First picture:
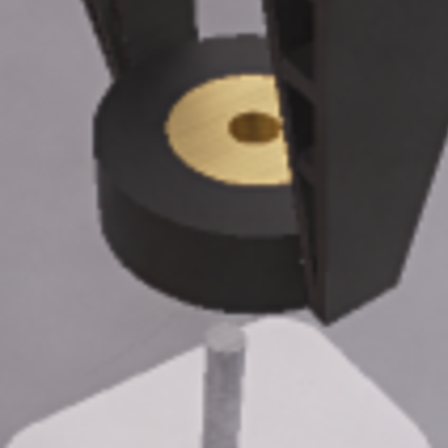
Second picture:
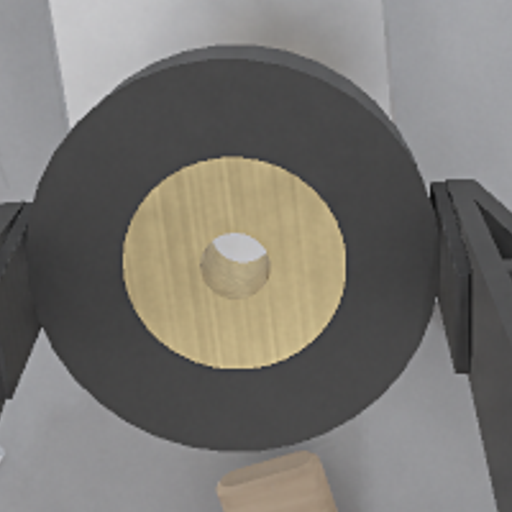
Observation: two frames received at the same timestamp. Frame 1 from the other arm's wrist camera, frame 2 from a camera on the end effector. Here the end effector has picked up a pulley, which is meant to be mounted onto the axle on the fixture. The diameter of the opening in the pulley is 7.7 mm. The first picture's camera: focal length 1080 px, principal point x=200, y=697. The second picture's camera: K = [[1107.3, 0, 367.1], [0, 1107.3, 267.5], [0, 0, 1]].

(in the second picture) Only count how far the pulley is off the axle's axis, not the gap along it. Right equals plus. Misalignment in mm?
5 mm

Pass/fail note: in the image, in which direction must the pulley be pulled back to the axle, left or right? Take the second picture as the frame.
Left

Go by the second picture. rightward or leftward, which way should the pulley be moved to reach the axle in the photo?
leftward
